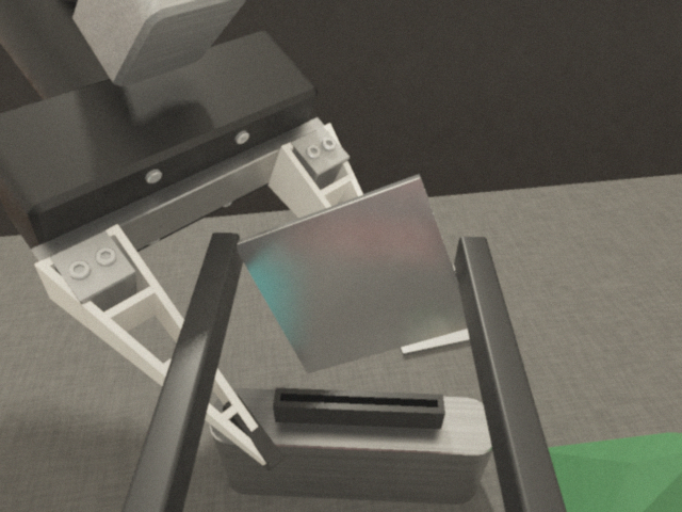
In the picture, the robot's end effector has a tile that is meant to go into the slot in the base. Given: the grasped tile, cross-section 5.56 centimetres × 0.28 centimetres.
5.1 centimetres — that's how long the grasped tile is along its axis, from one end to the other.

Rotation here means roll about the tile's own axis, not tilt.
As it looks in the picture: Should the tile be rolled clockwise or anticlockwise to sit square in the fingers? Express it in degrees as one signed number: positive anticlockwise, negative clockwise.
3
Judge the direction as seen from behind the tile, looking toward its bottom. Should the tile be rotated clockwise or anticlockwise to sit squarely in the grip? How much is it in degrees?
3 degrees anticlockwise
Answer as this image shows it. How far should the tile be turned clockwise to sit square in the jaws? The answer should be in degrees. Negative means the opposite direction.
-3
